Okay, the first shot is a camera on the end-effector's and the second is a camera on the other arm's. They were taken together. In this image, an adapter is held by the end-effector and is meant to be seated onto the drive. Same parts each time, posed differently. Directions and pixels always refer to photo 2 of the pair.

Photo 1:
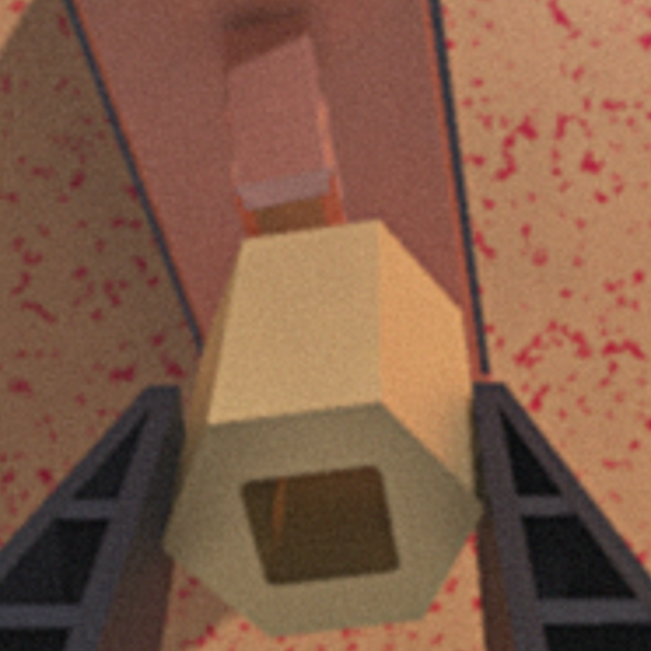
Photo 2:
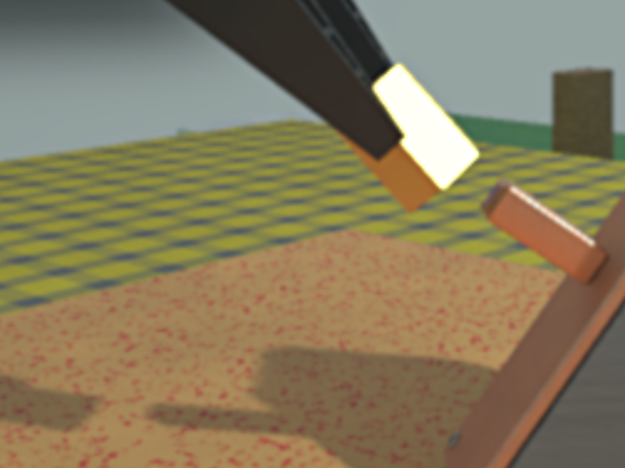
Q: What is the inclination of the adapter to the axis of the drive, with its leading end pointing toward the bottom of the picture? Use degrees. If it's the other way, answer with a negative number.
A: 14
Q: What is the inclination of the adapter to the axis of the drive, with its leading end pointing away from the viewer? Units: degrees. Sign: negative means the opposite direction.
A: -3
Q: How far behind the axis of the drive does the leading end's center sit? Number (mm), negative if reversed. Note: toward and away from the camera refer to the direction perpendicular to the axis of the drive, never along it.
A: -1.5
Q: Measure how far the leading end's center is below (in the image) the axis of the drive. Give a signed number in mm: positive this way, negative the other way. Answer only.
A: 3.3
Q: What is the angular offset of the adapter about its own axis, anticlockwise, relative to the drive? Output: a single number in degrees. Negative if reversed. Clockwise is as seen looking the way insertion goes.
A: -1
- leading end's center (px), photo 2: (444, 181)
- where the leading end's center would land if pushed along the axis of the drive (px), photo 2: (484, 208)

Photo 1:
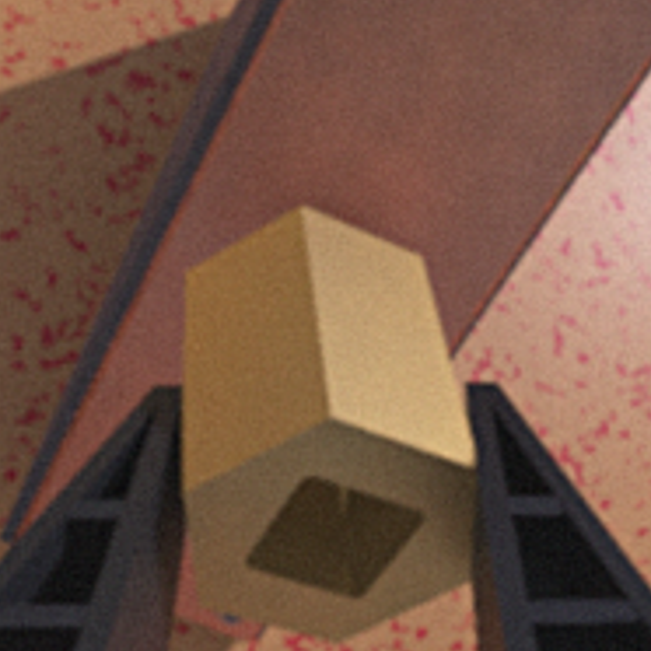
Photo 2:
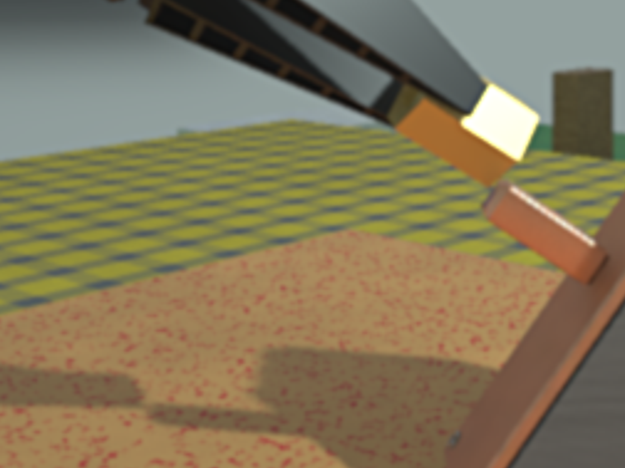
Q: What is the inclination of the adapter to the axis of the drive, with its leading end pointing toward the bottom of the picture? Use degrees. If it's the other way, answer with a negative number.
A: -2
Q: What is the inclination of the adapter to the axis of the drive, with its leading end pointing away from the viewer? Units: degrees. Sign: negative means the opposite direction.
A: 9
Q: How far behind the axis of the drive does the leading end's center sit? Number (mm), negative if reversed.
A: 6.1
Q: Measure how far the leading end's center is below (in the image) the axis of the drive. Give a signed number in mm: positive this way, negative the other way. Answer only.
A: -11.6
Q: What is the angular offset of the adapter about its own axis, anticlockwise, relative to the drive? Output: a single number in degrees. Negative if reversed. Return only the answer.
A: -2
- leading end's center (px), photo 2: (508, 146)
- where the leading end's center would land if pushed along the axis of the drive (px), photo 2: (514, 151)

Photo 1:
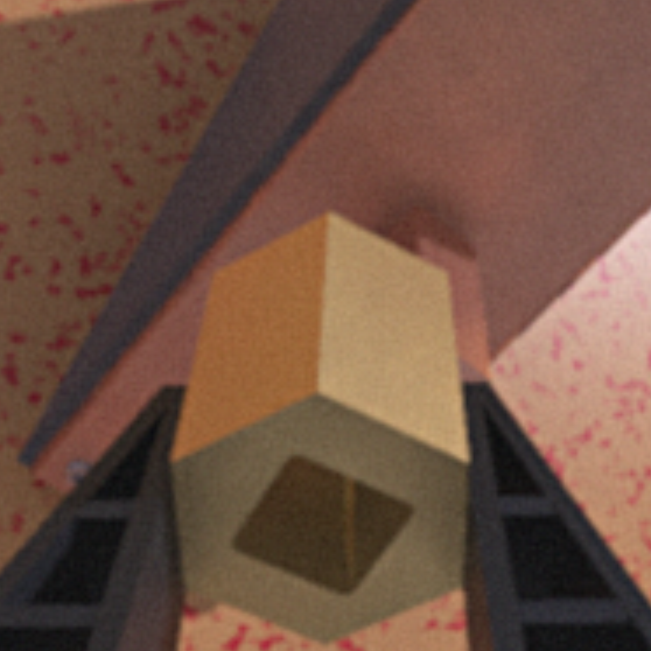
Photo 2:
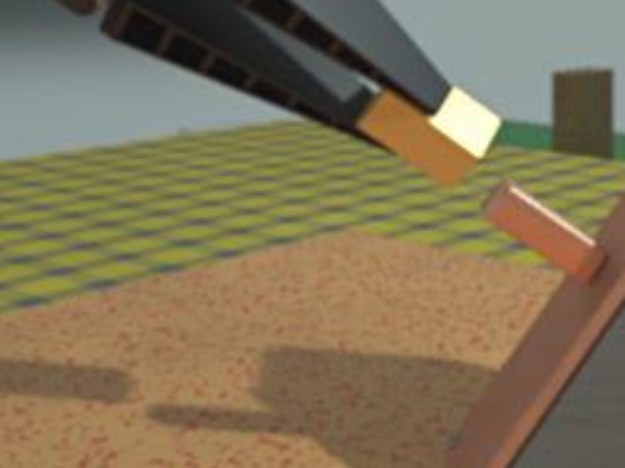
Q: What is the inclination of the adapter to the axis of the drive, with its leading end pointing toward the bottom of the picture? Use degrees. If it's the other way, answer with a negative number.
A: 1
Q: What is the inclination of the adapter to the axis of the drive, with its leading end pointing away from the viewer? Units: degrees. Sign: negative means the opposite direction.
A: 0
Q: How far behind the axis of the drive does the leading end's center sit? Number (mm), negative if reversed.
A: 14.1
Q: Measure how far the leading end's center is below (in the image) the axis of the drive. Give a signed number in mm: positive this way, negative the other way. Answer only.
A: -5.3
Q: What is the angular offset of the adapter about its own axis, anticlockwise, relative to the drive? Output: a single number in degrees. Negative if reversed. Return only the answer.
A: 9
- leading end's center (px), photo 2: (472, 155)
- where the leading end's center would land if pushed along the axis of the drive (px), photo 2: (494, 170)

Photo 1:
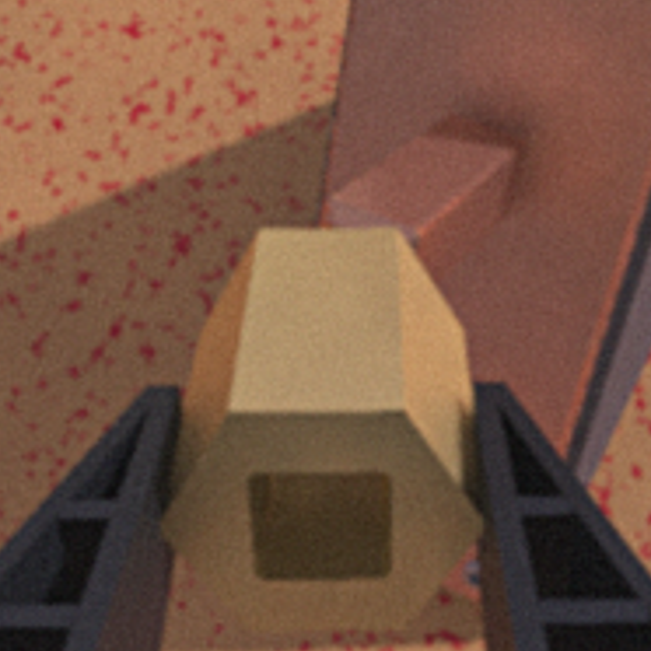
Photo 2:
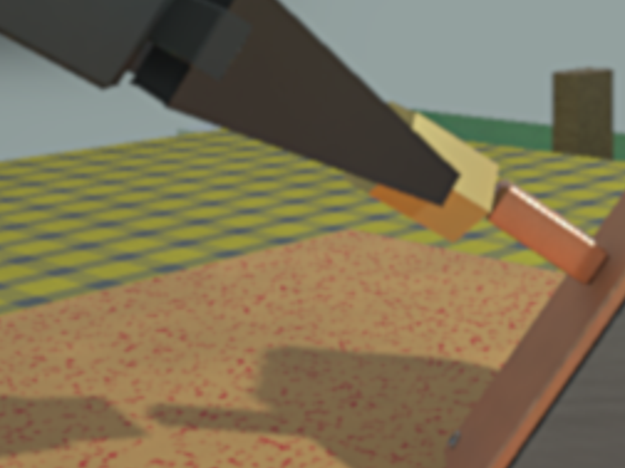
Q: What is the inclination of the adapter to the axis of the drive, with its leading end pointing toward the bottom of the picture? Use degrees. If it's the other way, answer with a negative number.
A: -2
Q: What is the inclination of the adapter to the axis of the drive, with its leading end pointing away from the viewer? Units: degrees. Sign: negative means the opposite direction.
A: 27
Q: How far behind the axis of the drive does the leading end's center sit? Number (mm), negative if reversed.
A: -0.4
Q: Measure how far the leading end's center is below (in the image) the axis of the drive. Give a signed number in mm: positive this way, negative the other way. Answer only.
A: 3.9
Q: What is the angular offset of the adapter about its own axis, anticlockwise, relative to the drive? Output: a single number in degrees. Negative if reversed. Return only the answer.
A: 10
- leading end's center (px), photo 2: (463, 197)
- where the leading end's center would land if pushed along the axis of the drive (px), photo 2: (481, 209)

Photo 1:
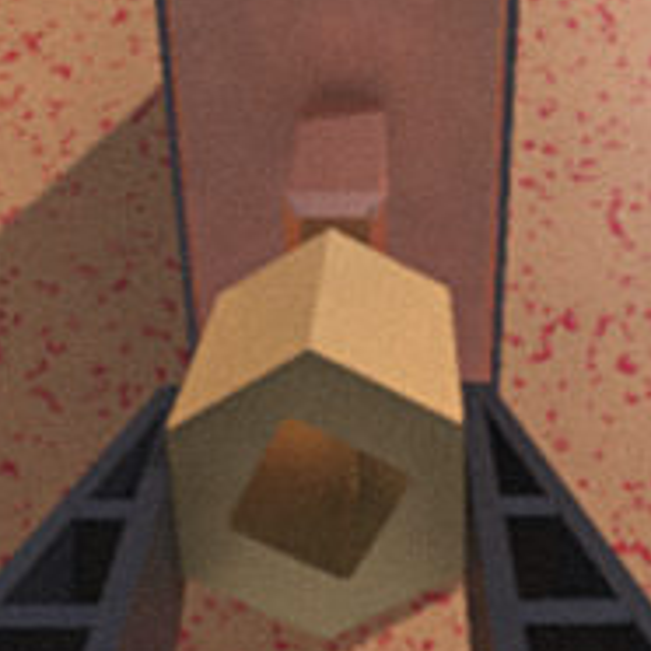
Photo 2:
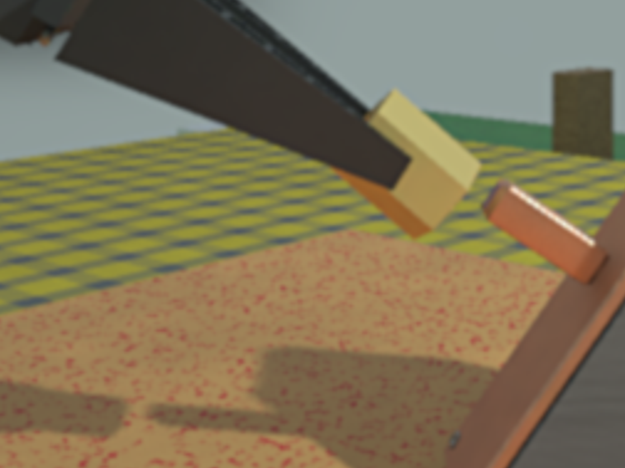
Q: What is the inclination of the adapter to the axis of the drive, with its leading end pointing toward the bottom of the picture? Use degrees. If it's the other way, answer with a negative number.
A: 7
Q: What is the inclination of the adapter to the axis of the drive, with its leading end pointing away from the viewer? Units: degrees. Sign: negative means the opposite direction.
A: 0
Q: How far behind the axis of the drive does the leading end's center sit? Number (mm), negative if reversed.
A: 0.7
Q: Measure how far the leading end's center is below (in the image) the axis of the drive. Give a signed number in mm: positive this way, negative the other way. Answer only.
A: 6.8
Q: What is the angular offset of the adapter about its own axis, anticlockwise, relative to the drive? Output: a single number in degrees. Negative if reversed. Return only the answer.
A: -29
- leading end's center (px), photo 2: (448, 202)
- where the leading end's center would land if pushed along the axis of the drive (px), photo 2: (474, 219)
